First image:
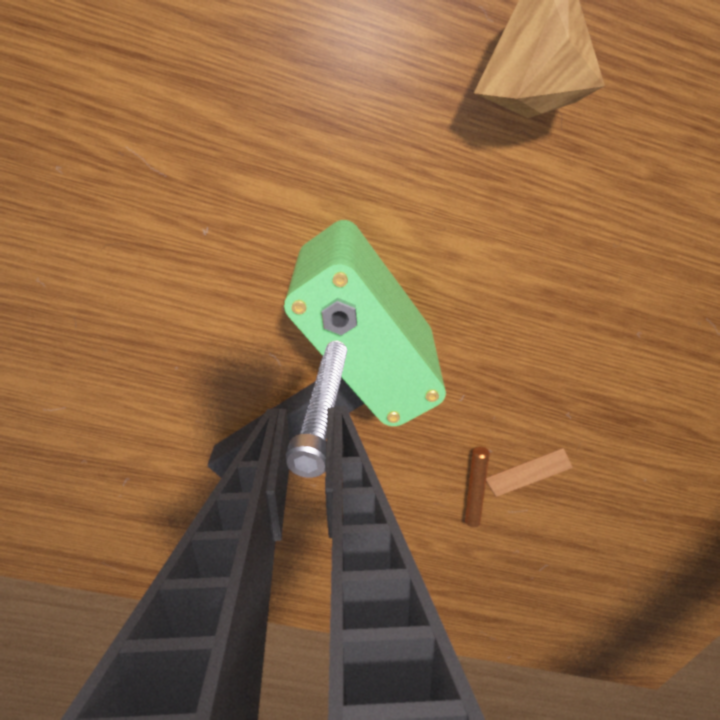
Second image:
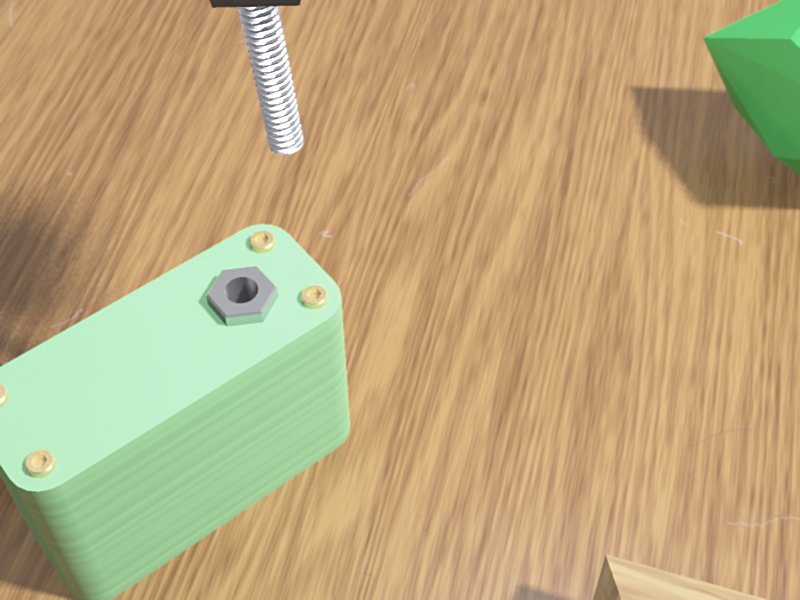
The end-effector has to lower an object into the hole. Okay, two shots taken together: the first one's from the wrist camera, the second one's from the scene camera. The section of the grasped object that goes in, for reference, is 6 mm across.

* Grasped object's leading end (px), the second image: (286, 144)
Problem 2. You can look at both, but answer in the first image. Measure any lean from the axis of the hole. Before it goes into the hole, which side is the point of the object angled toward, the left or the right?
It's angled toward the right.
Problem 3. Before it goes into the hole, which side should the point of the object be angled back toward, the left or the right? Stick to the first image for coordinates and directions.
It should be angled back toward the left.
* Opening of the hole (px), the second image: (241, 290)
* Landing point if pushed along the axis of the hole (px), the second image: (302, 291)
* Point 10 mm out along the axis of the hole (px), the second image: (235, 256)
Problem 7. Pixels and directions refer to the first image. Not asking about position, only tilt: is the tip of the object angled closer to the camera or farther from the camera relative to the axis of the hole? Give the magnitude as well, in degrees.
Closer, 5.4°
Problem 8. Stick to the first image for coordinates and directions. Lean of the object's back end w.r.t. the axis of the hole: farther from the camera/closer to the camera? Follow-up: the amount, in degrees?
Farther, 5.4°
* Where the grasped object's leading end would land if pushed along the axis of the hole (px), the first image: (341, 288)
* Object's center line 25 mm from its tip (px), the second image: (259, 14)
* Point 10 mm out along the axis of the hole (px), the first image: (338, 333)
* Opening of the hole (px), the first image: (339, 319)
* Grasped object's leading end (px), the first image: (336, 349)
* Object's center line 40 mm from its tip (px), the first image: (307, 459)
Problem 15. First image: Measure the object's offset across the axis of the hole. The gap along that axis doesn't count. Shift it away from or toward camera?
Away
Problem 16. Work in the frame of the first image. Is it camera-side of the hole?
Yes.
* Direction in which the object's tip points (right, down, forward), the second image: [0.09, 0.69, 0.72]
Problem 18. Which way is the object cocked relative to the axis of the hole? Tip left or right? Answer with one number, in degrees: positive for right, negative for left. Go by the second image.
3.9
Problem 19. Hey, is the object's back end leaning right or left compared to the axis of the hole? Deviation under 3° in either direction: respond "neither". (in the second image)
Left
